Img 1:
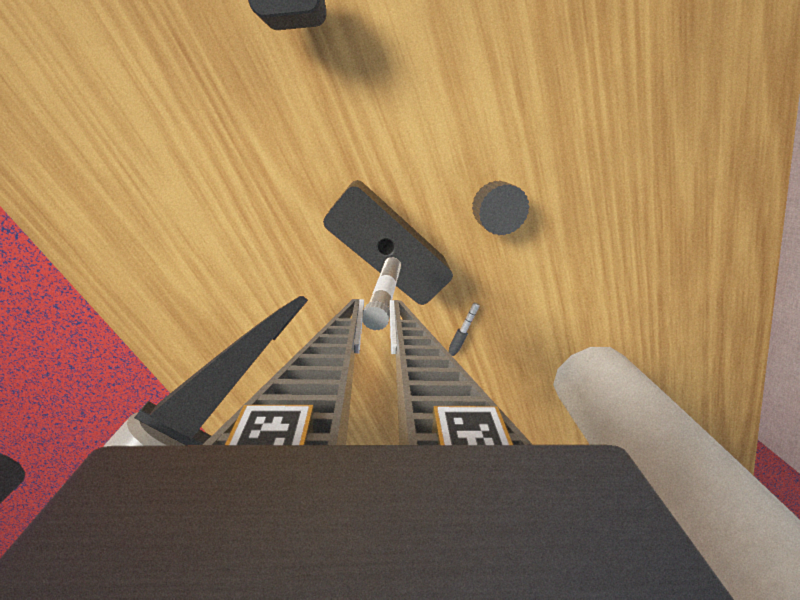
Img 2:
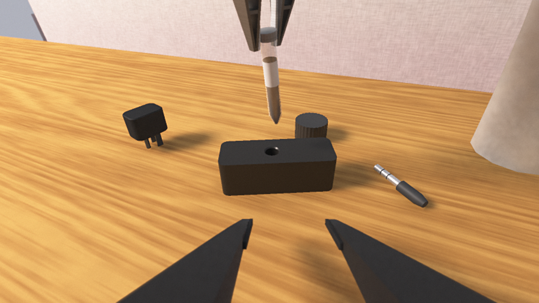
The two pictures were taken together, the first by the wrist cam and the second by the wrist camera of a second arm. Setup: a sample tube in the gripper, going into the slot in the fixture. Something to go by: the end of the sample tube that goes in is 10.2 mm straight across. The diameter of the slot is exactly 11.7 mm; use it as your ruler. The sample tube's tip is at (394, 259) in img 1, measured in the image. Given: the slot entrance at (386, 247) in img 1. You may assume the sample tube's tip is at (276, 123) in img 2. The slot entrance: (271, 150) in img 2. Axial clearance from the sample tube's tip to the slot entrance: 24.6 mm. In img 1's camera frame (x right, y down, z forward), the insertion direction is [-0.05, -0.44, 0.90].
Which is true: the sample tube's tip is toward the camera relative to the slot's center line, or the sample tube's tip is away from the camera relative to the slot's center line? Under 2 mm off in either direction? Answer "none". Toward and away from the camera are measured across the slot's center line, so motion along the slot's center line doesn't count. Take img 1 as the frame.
none
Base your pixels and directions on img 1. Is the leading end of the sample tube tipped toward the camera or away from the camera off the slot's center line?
Toward
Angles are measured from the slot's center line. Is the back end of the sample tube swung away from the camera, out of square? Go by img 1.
Yes
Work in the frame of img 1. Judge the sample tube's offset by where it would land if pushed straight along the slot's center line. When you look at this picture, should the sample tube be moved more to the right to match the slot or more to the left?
left
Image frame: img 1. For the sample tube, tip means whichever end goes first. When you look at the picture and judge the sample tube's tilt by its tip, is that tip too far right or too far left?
The tip is too far right.
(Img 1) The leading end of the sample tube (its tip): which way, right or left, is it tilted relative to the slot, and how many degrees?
Right, 9°
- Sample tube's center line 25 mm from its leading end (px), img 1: (389, 275)
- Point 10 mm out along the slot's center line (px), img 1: (386, 251)
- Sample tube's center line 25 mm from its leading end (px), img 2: (273, 97)
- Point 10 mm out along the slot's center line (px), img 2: (271, 141)
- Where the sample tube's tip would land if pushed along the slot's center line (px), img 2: (276, 148)
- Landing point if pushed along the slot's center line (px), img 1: (393, 248)
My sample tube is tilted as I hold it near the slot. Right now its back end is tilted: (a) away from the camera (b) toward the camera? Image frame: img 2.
b
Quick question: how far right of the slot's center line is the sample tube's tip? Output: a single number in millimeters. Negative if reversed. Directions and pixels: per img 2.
4
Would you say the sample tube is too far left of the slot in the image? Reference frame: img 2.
No
